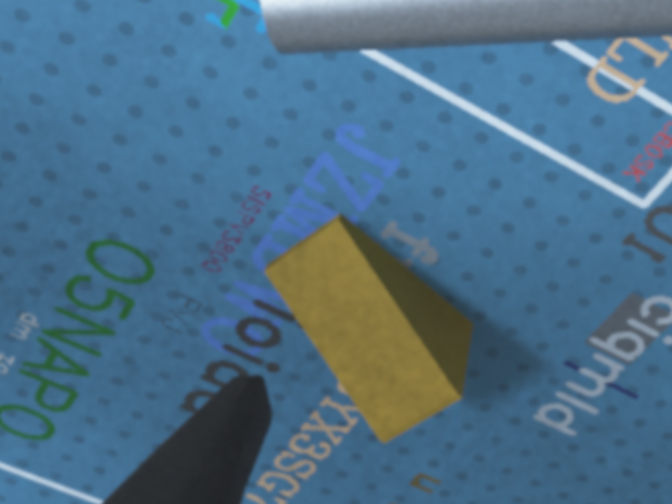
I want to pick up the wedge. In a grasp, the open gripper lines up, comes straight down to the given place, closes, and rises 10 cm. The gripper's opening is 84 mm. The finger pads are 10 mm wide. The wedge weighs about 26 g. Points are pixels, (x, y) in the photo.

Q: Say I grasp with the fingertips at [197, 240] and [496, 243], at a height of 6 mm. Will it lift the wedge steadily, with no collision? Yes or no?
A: No
